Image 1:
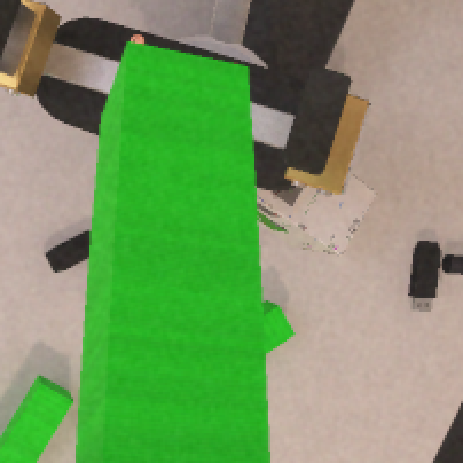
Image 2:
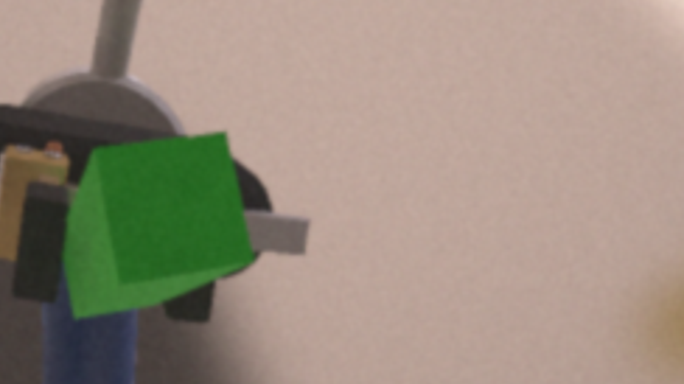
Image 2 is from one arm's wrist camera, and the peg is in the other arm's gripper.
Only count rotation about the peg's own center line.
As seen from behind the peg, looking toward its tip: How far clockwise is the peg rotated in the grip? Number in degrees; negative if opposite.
+17

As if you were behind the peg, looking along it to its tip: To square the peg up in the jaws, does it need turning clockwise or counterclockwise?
Counterclockwise

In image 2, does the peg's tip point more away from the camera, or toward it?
Toward
